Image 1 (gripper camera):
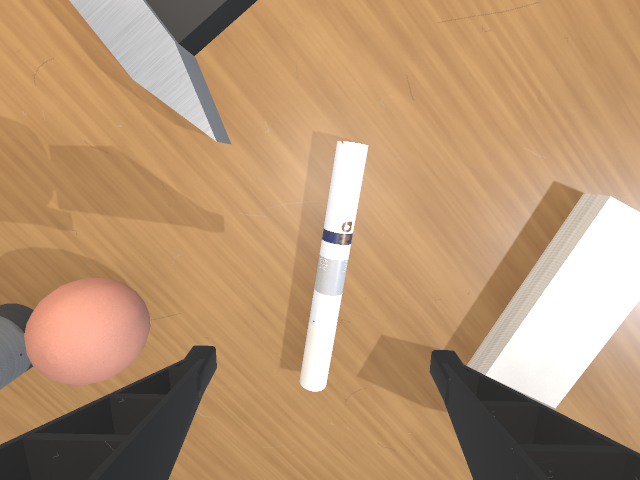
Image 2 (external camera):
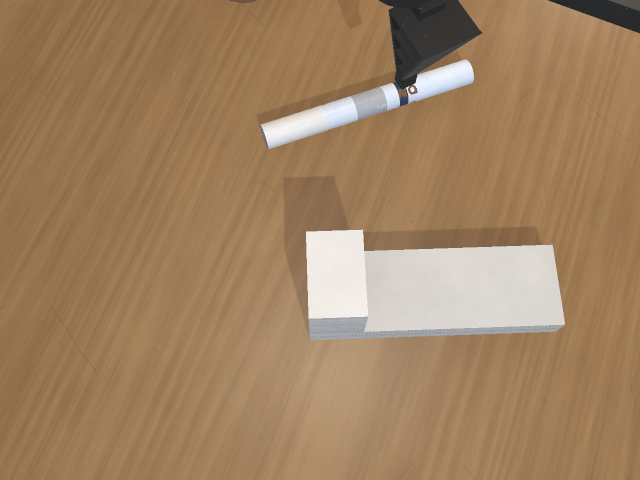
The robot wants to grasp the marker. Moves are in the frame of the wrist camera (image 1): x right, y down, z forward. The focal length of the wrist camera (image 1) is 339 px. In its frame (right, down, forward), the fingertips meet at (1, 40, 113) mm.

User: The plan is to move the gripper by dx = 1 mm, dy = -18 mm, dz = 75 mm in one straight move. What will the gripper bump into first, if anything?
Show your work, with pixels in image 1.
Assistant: Path of the gripper's tip: (323, 359) to (324, 280)
Height above the table: 86 mm to 9 mm
Nothing is in the way.
Answer: Nothing

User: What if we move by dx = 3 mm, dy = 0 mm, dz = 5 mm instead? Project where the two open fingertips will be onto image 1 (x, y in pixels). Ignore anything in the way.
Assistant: (230, 352) and (435, 356)

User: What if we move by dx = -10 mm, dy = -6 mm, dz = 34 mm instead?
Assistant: (217, 317) and (381, 320)

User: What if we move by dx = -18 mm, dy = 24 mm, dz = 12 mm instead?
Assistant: (178, 412) and (371, 416)

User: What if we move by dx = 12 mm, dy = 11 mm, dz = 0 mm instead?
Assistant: (253, 390) and (466, 394)
